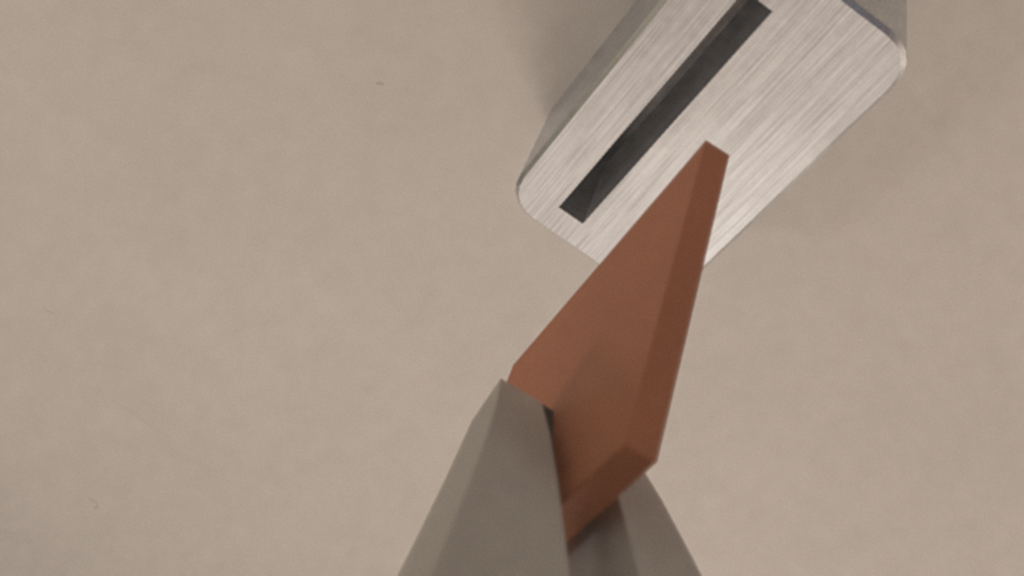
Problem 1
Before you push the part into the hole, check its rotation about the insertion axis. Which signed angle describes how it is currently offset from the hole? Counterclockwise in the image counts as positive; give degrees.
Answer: +3°
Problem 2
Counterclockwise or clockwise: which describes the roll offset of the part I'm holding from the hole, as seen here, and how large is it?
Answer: Counterclockwise, 3°.
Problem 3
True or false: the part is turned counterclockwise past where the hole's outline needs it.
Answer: True
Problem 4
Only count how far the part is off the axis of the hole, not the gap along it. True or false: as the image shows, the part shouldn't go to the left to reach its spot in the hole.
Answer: False
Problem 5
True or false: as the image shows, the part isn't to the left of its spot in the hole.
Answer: True
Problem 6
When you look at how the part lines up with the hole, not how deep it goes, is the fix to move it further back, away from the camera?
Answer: Yes
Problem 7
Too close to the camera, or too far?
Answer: Too close.
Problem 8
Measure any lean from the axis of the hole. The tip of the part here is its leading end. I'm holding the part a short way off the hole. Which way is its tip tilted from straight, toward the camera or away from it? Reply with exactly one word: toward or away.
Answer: toward
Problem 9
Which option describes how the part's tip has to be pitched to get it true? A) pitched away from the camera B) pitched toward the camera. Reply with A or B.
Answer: A
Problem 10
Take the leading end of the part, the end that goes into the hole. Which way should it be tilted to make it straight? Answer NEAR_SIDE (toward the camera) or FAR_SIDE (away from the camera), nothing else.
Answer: FAR_SIDE
